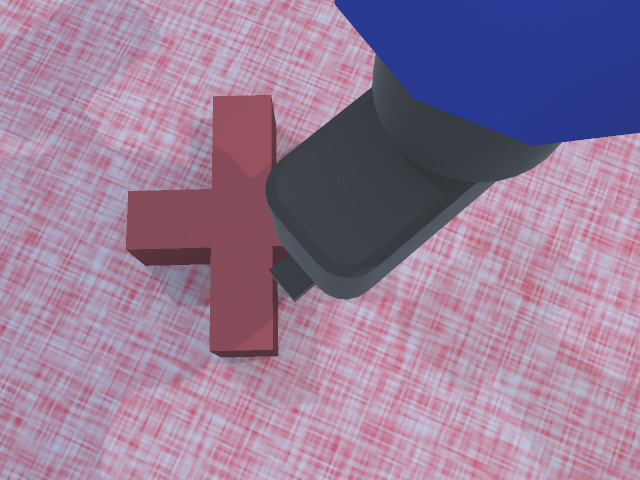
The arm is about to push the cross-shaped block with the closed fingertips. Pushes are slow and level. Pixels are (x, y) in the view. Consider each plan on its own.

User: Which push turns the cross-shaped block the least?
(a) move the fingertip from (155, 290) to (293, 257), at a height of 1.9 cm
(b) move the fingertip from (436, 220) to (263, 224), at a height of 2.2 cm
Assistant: (b)
